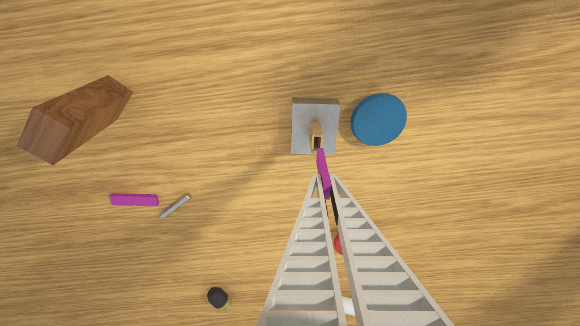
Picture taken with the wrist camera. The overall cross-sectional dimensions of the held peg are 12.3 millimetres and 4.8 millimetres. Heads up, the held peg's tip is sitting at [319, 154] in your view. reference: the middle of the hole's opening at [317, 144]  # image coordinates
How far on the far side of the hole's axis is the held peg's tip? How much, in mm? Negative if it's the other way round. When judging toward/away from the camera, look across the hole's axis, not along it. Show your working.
Tip at [319, 154], hole at [317, 144]
Gap along the axis ≈ 8.2 mm
Pushed straight in, it lands at [318, 149]
Its miss has a component of 6.1 px further from the camera
Scale that way ≈ 1.12 px/mm
Offset = 6.1 / 1.12 = 5.4 mm
=> 5.4
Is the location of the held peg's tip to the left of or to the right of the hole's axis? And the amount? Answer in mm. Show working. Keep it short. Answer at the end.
Tip at [319, 154], hole at [317, 144]
Gap along the axis ≈ 8.2 mm
Pushed straight in, it lands at [318, 149]
Its miss has a component of 0.5 px to the right
Scale that way ≈ 1.26 px/mm
Offset = 0.5 / 1.26 = 0.4 mm
=> Right, 0.4 mm
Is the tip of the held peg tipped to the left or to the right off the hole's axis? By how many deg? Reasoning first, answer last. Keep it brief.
Tip at [319, 154]
30 mm back along its center line: [323, 176]
If it were straight, that would be at [323, 175]
The difference has a component of 0.0 px to the left
At about 1.47 px/mm, that's 0.0 / 1.47 = 0.0 mm
Its tail end leans asin(0.0 / 30) = 0° that way
=> 0°
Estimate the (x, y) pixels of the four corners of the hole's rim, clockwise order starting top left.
[314, 136], [321, 136], [319, 151], [313, 151]
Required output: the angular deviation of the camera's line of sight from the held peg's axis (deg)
30°
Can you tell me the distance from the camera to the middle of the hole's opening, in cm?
22.9 cm
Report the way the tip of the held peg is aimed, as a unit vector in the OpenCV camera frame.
[0.00, -0.51, 0.86]
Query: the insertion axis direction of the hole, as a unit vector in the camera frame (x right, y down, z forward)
[0.00, -0.50, 0.87]
